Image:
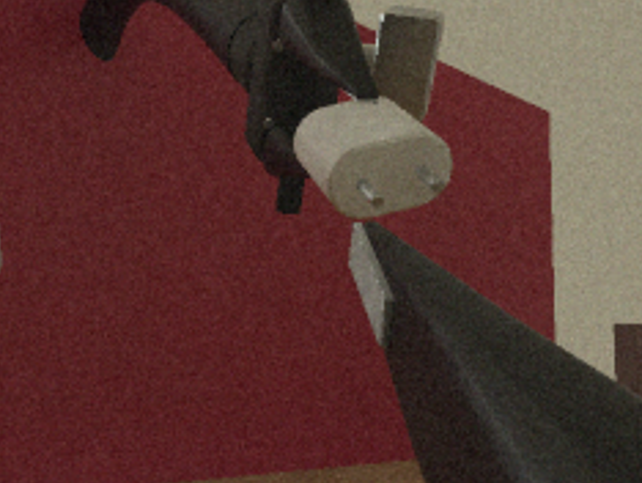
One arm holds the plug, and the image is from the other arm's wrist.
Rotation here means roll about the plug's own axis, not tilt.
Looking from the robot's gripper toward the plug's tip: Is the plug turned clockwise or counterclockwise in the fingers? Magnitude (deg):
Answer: Clockwise, 16°
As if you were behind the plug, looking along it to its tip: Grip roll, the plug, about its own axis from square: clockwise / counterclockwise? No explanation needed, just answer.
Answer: Clockwise
